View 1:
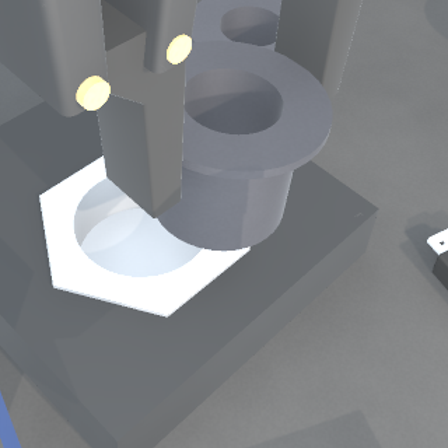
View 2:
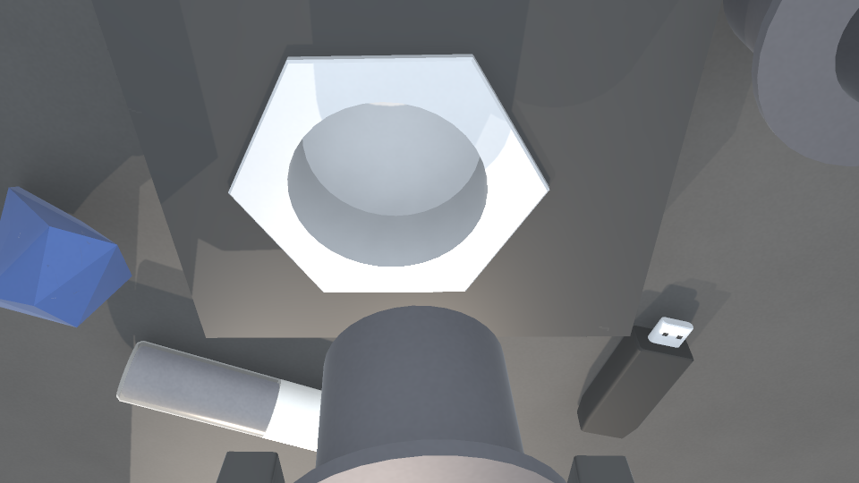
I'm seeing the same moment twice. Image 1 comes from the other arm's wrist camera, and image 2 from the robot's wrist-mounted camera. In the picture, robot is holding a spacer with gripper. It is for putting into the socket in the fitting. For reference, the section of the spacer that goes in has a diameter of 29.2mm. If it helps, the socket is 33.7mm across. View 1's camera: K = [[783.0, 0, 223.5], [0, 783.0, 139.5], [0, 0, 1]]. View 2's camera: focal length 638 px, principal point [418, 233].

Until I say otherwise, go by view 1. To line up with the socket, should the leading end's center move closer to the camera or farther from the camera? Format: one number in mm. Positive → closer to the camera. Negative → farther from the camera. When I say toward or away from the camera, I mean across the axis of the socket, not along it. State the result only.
-10.8
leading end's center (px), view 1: [217, 198]

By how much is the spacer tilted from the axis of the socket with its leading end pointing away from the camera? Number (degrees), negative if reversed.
-3.0
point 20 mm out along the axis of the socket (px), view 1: [142, 165]
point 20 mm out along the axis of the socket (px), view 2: [380, 272]
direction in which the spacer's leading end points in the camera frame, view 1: [-0.11, 0.73, 0.67]
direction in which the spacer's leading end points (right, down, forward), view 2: [-0.05, -0.62, 0.78]
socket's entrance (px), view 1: [142, 220]
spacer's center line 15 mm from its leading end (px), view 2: [419, 452]
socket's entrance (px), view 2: [387, 192]

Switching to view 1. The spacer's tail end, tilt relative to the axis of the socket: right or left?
right

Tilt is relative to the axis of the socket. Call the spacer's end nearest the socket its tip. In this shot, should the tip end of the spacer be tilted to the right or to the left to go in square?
It should be tilted to the right.
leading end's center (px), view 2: [414, 369]
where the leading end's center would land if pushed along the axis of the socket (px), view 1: [212, 258]
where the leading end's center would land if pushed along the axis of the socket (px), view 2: [416, 278]
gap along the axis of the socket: 21.7 mm
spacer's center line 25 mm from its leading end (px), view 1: [230, 112]
